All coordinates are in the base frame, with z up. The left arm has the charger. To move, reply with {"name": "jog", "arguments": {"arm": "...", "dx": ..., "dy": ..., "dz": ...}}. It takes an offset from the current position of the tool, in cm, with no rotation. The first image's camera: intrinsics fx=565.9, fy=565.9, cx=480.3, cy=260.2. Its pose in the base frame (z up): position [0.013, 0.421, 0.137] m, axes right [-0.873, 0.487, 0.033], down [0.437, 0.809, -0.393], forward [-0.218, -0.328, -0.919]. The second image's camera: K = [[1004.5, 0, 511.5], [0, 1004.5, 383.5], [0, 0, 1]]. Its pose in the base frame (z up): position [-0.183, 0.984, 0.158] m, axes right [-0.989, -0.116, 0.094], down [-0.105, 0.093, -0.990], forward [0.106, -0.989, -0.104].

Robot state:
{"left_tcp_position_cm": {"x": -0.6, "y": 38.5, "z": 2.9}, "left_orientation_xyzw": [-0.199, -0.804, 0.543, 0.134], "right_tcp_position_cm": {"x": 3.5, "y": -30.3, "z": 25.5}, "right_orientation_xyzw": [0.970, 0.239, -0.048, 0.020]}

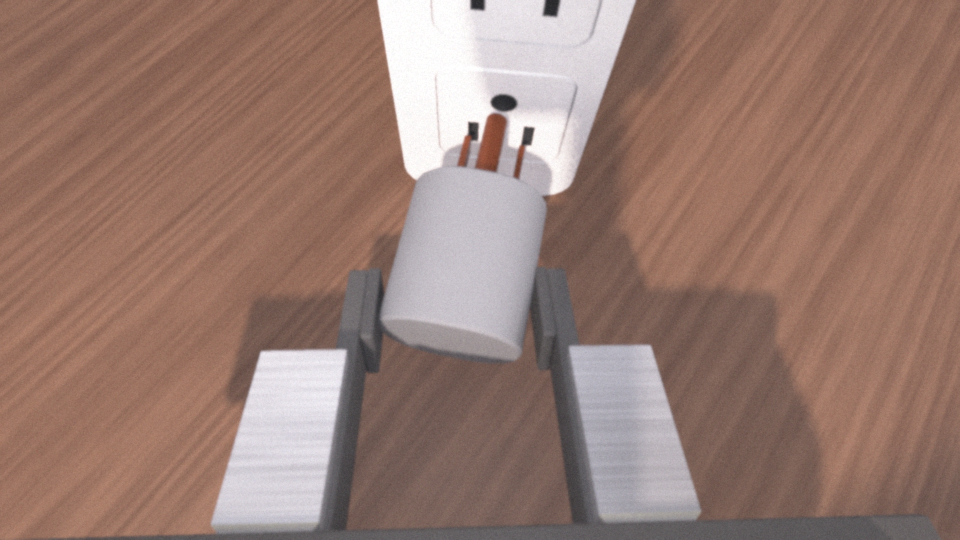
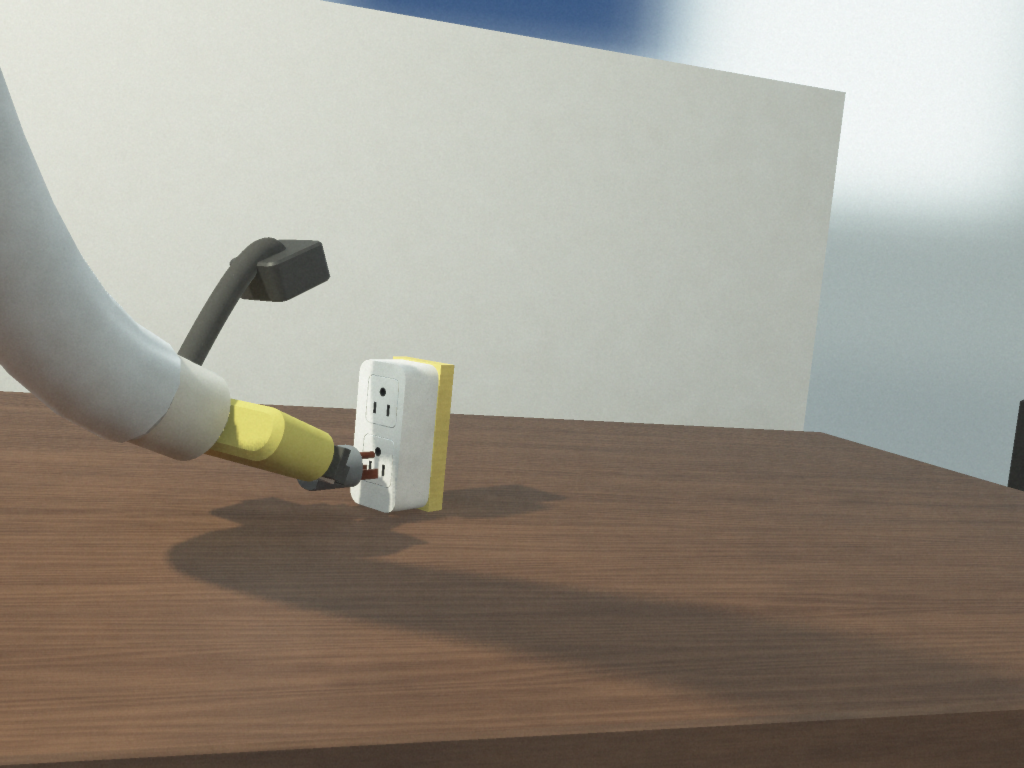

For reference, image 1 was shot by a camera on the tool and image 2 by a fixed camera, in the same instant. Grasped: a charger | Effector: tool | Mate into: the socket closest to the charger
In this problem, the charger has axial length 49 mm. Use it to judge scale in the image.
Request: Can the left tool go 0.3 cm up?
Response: {"name": "jog", "arguments": {"arm": "left", "dx": 0.0, "dy": 0.0, "dz": 0.3}}
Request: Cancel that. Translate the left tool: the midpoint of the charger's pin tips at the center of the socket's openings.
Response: {"name": "jog", "arguments": {"arm": "left", "dx": -0.2, "dy": -0.1, "dz": 0.2}}
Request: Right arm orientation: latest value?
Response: [0.970, 0.239, -0.048, 0.020]
